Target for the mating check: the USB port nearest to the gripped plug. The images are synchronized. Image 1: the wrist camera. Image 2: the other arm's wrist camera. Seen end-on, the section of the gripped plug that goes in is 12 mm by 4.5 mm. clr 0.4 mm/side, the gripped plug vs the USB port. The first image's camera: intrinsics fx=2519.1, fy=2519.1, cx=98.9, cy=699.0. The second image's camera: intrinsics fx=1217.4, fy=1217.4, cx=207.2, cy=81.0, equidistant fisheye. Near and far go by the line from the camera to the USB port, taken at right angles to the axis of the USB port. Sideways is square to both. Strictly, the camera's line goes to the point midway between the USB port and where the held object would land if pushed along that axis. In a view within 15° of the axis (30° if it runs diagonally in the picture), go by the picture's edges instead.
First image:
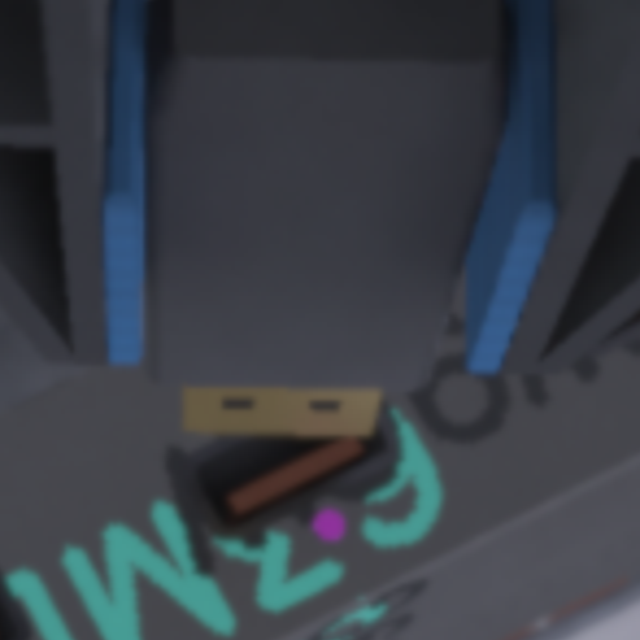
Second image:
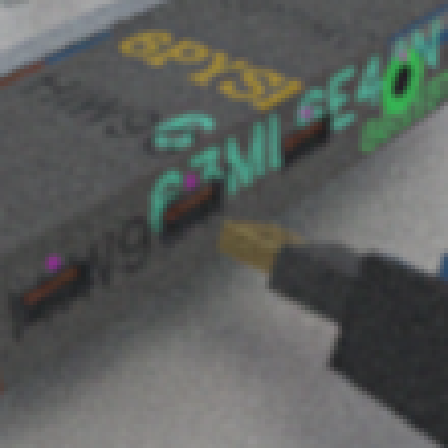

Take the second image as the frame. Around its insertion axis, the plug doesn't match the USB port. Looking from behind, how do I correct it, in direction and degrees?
Counter-clockwise by 29.3°
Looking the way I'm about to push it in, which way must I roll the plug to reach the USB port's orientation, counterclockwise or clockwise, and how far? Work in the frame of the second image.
Counterclockwise, 29.3°.
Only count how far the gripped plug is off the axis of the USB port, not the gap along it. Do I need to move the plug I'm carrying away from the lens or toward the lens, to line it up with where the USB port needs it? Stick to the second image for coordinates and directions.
I need to move it toward the lens.
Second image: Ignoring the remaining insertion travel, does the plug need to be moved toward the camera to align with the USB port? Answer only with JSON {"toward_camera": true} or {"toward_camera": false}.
{"toward_camera": true}
